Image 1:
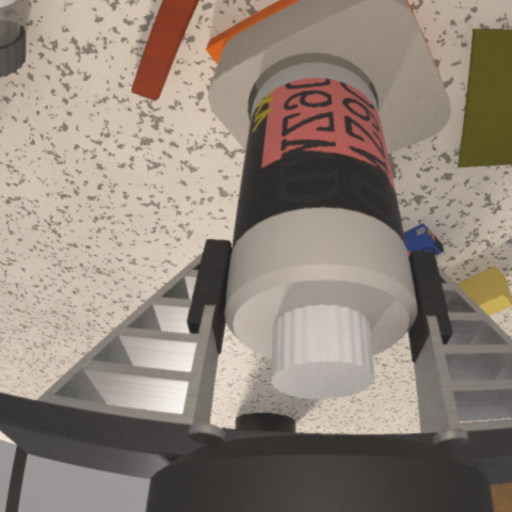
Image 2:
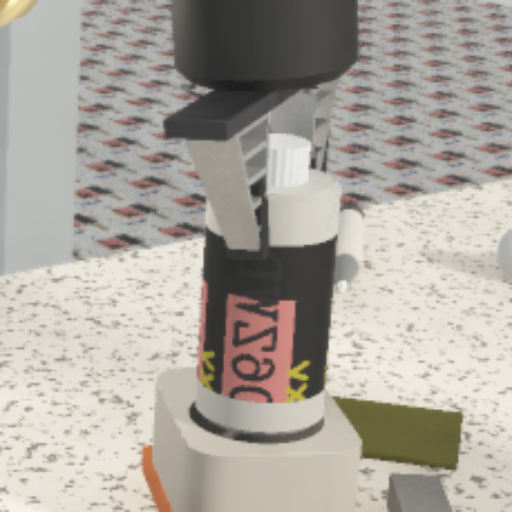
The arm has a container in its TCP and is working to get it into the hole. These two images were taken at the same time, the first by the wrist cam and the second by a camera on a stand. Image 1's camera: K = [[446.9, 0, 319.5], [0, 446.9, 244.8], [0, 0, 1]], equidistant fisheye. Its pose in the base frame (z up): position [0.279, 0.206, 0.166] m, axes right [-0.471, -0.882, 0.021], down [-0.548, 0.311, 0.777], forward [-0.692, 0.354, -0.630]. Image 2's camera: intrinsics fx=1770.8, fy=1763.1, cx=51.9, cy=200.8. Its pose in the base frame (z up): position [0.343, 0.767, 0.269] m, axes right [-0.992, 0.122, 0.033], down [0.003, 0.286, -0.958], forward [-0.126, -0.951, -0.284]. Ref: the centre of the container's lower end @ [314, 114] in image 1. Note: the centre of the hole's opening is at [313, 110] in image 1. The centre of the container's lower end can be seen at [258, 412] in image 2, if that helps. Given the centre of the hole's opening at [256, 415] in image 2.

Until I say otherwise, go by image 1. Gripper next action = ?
It's lined up and straight, so push it straight in.
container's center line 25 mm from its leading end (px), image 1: [316, 161]
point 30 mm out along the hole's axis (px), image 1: [314, 169]
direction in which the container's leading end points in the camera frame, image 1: [-0.03, -0.77, 0.63]
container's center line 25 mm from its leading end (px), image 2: [263, 341]
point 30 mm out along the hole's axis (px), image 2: [262, 330]
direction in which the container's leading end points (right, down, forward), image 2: [-0.03, 0.96, 0.28]
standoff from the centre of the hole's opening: 1.2 mm
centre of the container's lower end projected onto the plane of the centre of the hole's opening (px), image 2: [258, 415]
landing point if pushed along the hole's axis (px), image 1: [314, 112]
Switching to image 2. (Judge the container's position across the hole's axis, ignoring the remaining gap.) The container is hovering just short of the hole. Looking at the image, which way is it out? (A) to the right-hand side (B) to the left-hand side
A
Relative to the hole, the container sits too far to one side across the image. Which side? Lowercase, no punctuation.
right
